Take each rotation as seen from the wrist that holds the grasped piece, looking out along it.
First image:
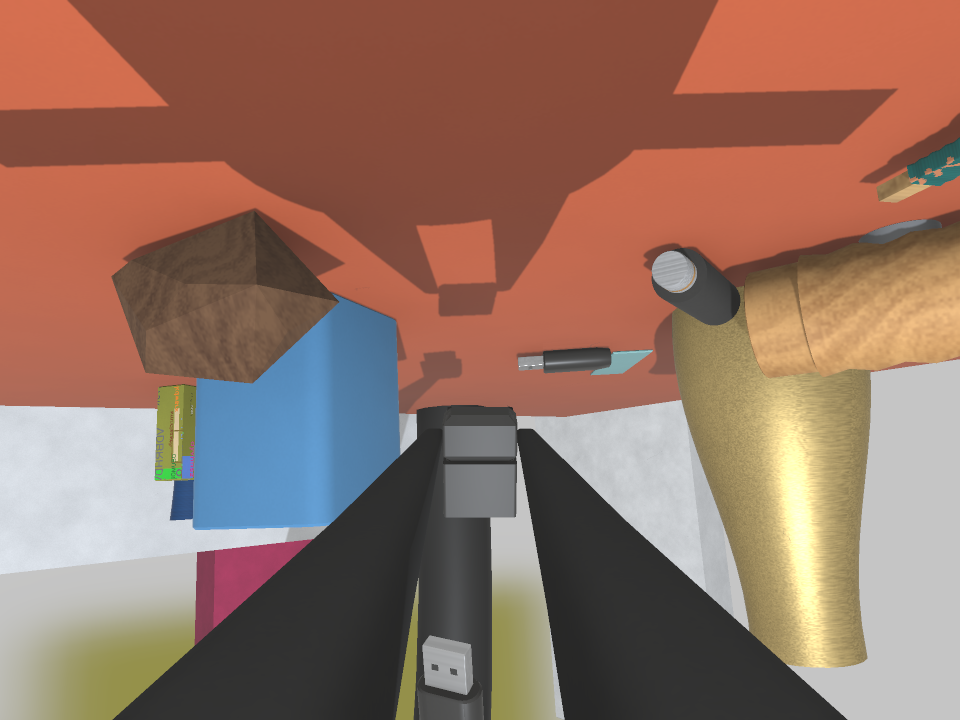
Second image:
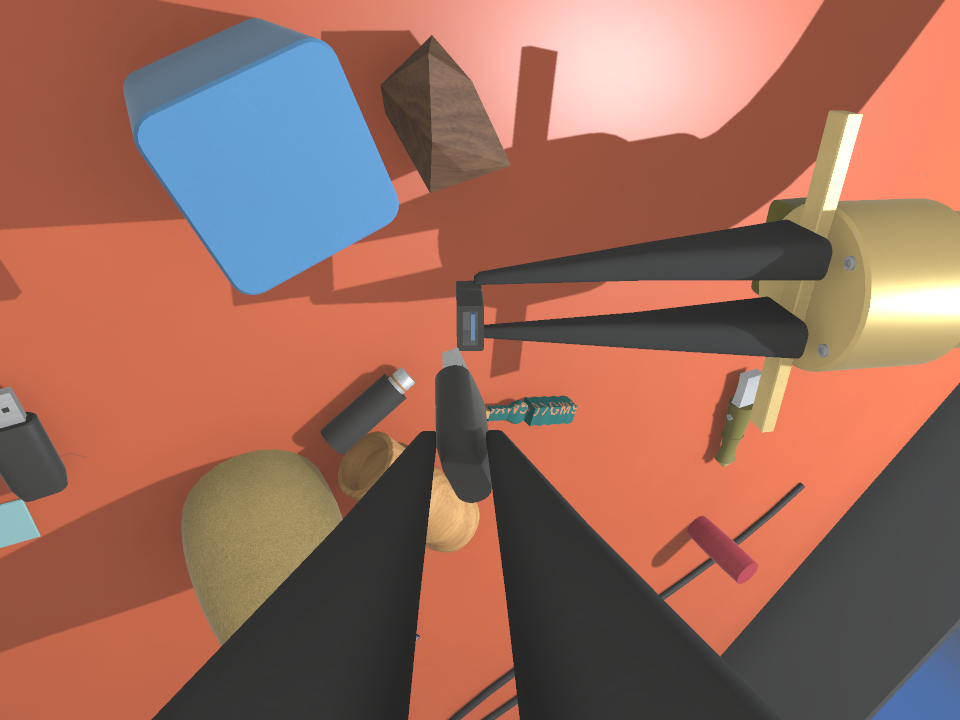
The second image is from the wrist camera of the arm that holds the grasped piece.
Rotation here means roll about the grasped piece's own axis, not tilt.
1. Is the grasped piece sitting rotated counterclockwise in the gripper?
Yes

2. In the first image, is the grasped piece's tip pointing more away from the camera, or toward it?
Toward
